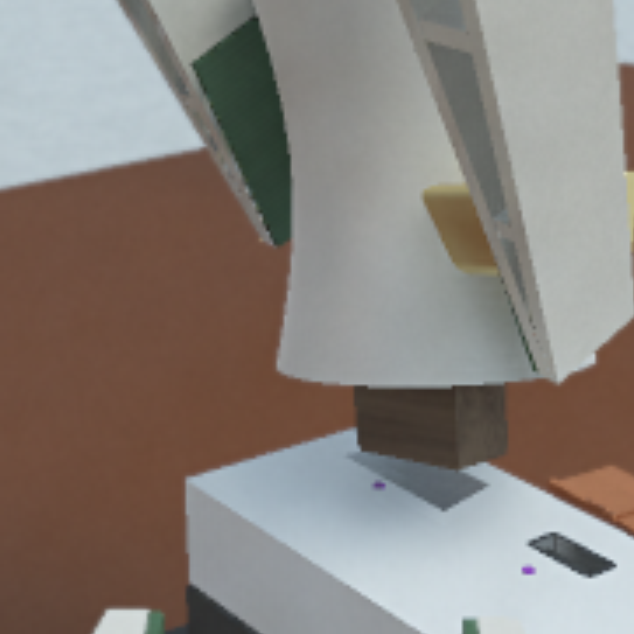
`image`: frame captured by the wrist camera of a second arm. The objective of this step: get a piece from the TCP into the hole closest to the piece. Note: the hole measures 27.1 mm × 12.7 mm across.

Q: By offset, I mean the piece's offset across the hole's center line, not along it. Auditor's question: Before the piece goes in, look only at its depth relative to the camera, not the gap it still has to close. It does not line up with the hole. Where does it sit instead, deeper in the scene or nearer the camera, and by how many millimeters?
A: Nearer the camera, 12 mm
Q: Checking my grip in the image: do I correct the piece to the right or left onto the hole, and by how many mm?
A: Left, 3 mm
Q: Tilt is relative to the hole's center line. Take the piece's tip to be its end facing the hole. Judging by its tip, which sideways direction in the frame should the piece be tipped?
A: Left
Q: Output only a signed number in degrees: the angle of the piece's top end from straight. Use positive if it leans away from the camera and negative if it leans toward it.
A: 13
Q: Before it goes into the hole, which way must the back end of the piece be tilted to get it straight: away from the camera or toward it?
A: The back end must be tilted 13° toward the camera.
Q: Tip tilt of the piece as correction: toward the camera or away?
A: As correction, the tip should be tilted 13° away from the camera.
